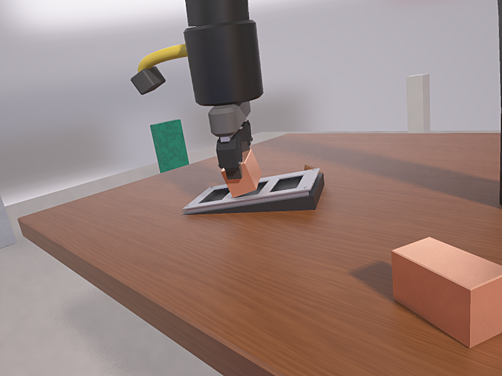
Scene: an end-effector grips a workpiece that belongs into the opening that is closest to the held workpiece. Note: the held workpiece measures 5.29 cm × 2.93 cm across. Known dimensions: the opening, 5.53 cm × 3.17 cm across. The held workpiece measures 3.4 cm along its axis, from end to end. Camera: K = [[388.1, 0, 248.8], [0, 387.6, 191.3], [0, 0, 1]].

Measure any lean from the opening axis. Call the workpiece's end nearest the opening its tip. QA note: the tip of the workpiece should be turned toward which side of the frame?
Left
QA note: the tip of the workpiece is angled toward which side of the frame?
Right
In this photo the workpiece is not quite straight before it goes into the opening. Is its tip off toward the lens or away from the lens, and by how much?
Away from the lens, 4.2°
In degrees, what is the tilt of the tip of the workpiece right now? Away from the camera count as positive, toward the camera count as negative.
+4.2°
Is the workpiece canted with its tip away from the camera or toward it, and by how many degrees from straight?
Tip away from the camera, 4.2°
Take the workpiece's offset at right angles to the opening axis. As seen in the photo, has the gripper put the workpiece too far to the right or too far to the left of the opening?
It has put it too far to the left.
